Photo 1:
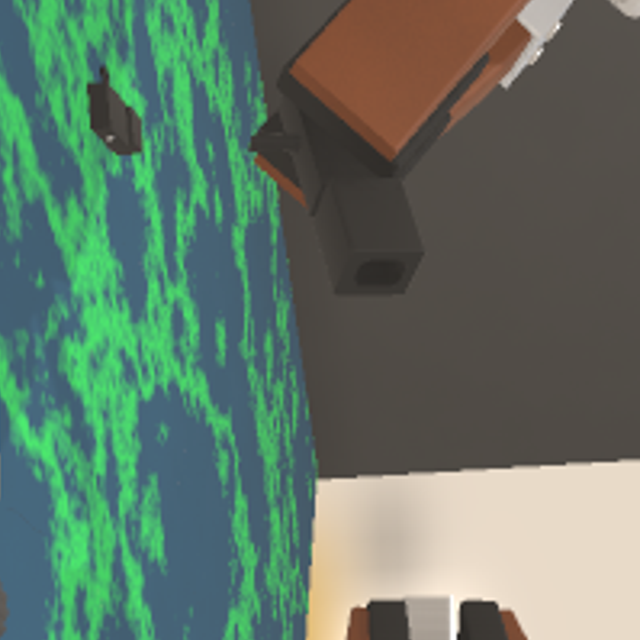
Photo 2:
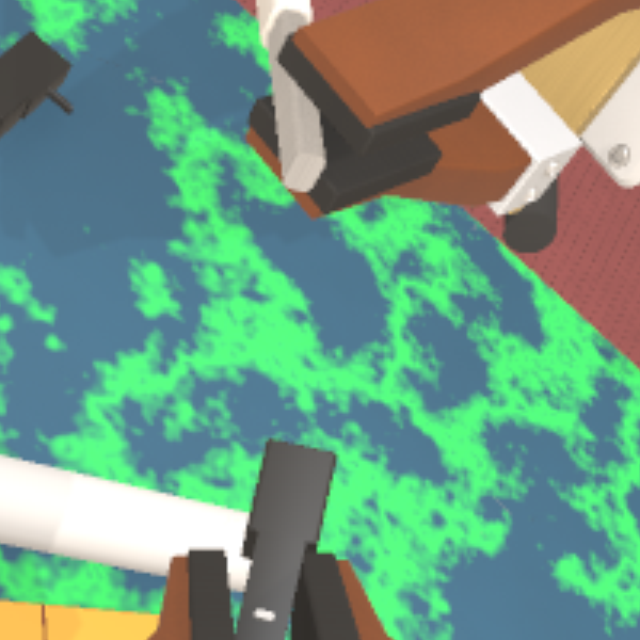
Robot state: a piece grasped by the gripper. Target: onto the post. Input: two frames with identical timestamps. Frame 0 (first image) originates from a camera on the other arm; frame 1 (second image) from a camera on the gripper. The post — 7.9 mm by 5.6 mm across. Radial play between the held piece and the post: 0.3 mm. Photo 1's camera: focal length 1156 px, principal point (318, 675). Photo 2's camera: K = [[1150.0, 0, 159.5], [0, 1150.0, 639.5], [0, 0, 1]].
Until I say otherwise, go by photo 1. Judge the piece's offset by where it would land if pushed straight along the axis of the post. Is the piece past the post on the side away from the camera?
Yes

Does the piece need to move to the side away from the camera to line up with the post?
No

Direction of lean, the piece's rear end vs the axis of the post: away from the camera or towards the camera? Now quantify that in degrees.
11° away

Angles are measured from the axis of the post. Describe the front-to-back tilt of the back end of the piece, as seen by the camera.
Leaning away from the camera

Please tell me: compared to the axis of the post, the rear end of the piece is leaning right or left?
left

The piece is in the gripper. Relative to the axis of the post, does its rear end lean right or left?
left

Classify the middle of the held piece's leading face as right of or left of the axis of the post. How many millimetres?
7.8 mm left

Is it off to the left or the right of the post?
left

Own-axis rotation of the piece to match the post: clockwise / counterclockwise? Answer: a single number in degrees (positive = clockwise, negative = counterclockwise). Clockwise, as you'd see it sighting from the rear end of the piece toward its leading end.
18

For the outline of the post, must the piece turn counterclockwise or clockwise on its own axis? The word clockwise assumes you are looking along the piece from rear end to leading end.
clockwise
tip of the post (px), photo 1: (427, 599)
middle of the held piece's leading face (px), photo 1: (379, 273)
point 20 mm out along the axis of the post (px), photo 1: (427, 475)
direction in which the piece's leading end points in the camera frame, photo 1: [0.24, 0.92, -0.33]
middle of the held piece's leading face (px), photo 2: (298, 462)
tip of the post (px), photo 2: (304, 172)
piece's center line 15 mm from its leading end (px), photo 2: (278, 550)
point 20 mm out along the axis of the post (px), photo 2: (315, 261)
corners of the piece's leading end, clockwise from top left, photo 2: (267, 436), (338, 452), (326, 486), (260, 471)
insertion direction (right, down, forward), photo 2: [-0.04, -0.91, 0.42]
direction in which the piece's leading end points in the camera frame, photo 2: [0.23, -0.94, 0.25]
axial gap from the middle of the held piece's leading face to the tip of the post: 55.0 mm
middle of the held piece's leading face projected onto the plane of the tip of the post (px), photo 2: (270, 201)
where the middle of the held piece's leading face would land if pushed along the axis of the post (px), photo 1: (377, 603)
